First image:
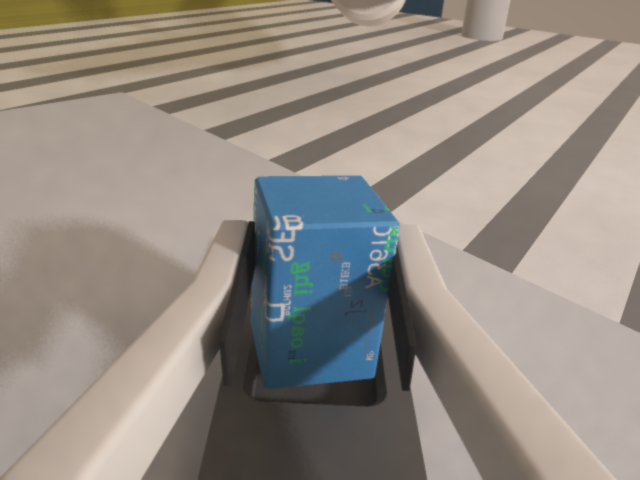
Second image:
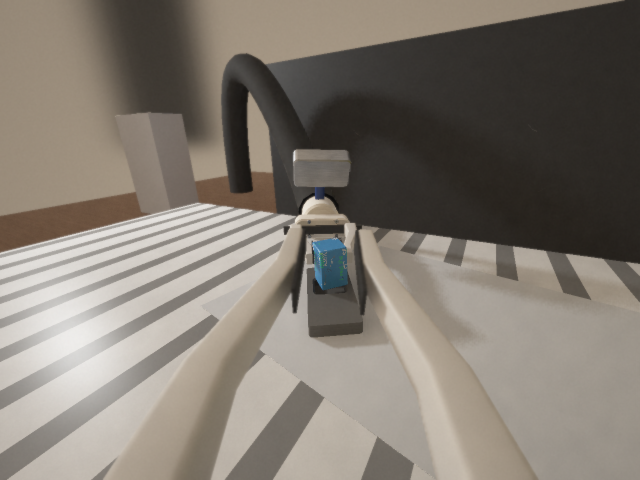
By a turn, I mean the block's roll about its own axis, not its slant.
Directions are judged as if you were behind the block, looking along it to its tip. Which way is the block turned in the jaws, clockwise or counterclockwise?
counterclockwise
